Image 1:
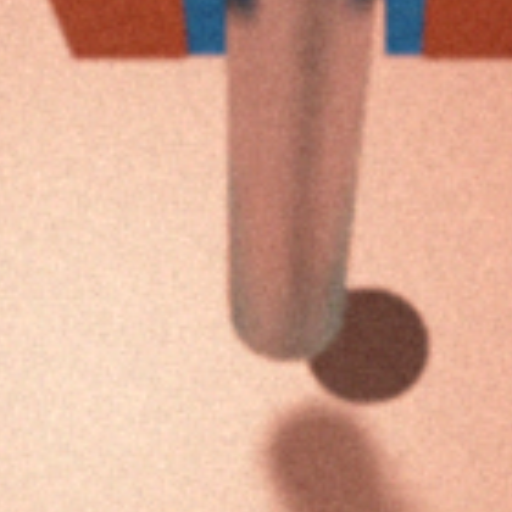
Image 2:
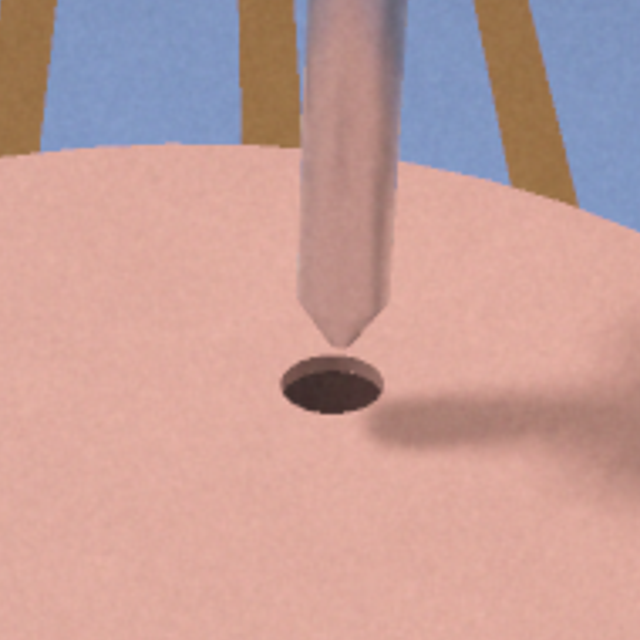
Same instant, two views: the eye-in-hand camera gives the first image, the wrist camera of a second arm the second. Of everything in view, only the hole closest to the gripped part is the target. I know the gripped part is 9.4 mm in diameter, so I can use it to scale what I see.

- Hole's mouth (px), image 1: [367, 344]
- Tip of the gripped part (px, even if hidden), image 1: [284, 333]
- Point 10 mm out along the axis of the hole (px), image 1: [368, 297]
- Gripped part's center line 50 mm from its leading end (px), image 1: [299, 40]
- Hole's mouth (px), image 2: [332, 384]
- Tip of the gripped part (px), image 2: [340, 342]
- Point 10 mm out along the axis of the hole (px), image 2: [332, 304]
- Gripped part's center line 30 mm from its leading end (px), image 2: [353, 73]
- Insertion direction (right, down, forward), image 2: [-0.02, 0.82, 0.58]
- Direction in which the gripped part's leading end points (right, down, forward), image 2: [-0.06, 0.83, 0.56]
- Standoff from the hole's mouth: 10.4 mm
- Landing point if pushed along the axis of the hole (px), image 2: [340, 426]
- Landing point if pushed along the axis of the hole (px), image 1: [286, 381]
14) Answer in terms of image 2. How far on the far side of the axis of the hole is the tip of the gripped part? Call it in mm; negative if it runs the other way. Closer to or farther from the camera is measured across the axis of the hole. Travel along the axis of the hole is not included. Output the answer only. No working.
-7.7
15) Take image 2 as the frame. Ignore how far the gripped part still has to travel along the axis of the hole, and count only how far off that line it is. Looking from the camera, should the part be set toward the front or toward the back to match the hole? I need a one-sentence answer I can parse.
It should be set toward the back.
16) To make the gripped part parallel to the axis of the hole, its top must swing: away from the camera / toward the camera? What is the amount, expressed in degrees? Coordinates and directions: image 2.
Toward, 1 deg
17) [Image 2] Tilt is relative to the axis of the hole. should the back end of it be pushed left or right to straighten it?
left
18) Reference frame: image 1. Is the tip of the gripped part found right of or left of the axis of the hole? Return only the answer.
Left
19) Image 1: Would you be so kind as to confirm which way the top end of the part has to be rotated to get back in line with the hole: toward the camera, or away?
Away
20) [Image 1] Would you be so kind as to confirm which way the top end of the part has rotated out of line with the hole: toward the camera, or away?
Toward
